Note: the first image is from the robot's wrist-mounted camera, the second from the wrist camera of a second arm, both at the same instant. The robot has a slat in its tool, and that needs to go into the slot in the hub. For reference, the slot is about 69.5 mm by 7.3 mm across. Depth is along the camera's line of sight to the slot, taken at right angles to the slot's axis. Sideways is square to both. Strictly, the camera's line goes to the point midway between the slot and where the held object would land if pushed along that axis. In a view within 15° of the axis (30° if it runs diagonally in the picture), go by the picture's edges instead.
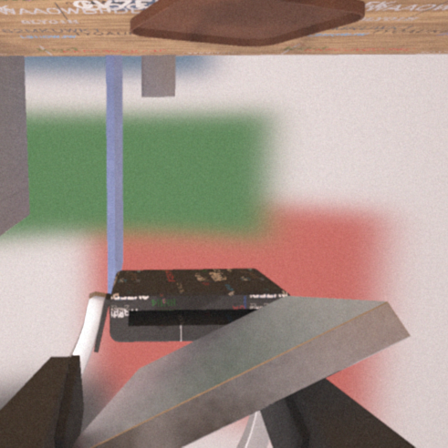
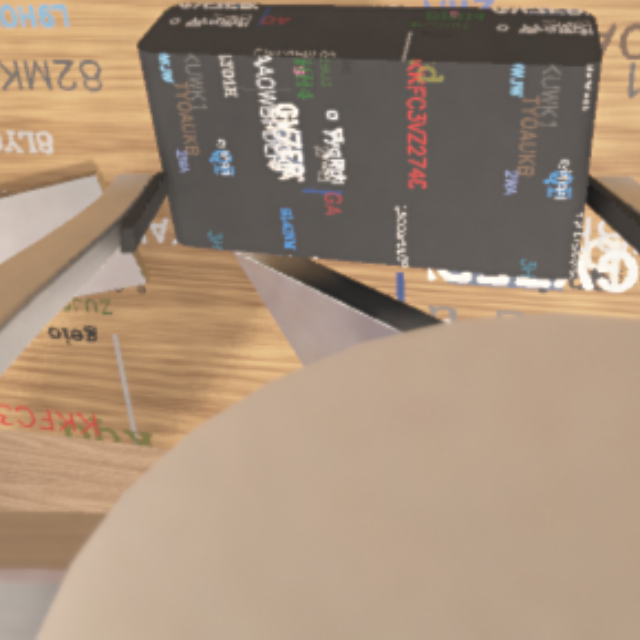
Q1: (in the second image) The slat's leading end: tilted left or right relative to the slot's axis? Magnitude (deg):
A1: Left, 12 deg
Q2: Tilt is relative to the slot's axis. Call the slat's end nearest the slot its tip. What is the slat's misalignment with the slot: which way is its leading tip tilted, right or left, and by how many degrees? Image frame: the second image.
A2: Left, 12 degrees
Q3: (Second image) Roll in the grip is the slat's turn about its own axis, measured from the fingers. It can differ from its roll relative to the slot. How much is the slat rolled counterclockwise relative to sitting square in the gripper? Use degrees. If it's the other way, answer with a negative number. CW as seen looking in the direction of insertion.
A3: 25
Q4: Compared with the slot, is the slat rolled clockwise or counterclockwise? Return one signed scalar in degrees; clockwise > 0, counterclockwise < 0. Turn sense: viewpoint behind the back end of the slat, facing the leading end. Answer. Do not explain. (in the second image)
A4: -26
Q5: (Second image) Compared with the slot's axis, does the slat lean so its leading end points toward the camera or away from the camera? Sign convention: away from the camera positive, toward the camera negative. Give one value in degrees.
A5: -14
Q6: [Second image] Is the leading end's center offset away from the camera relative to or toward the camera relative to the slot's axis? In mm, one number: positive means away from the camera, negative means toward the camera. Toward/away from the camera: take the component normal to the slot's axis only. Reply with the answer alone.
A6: -4.0
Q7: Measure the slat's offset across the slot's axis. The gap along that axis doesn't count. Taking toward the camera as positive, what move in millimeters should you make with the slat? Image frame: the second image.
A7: -4.0 mm
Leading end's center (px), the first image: (215, 339)
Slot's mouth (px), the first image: (204, 317)
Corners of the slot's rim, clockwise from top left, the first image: (128, 310), (281, 308), (281, 324), (128, 326)
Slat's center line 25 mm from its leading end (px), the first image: (216, 348)
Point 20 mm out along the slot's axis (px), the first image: (213, 334)
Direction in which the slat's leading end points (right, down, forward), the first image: [0.18, 0.27, 0.95]
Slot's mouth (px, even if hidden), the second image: (362, 230)
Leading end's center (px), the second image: (353, 293)
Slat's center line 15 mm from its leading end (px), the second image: (369, 327)
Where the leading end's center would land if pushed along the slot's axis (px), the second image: (349, 243)
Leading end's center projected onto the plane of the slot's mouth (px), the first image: (209, 327)
